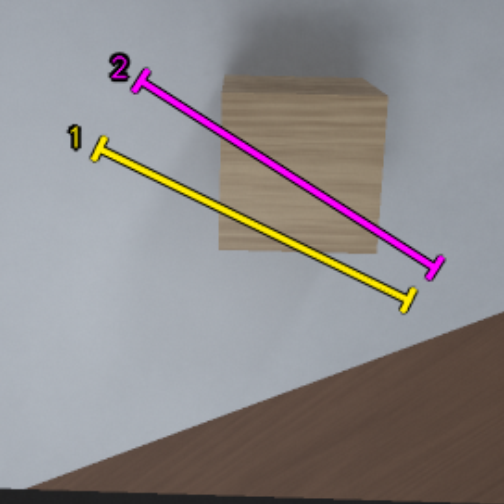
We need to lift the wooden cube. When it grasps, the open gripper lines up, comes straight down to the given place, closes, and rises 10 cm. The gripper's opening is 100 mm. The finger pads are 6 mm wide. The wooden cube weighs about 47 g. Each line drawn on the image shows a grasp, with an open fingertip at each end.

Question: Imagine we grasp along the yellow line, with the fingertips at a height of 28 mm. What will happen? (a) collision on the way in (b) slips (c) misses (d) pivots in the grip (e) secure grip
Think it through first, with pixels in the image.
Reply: Open fingertips: (99, 148) and (408, 300)
Way in: clear.
The fingers overlap it by 15 mm from their tips.
They meet a corner or a slope.
That's too steep for friction to hold.
Answer: b
